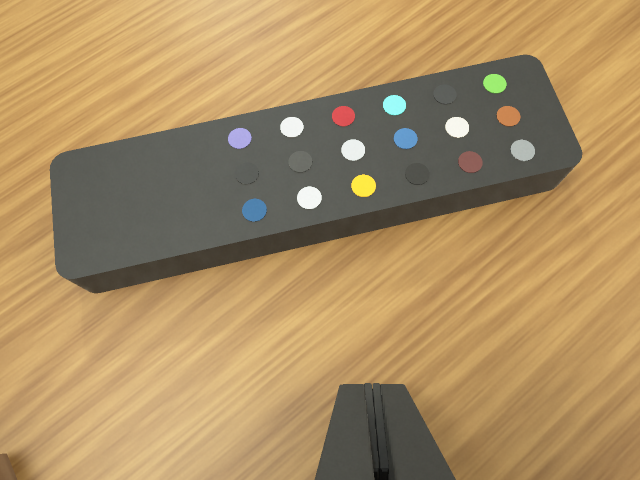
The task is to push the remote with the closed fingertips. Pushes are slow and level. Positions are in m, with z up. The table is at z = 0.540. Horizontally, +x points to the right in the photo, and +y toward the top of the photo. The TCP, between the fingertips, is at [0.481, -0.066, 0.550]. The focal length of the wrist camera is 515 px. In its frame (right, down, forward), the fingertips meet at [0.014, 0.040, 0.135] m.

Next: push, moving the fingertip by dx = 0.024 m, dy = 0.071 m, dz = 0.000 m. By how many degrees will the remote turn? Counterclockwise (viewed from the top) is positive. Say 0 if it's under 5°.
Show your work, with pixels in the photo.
The push goes from [371, 391] to [443, 149].
In the photo, it goes mostly up.
The center of mass is at [314, 171].
The push's line passes right of the center of mass.
Pushing up, right of the center of mass, turns it counterclockwise.
Answer: 15

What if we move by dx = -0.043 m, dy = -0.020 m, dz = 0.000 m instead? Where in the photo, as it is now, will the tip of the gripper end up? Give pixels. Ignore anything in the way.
[201, 472]

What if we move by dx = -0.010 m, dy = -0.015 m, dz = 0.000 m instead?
[333, 454]
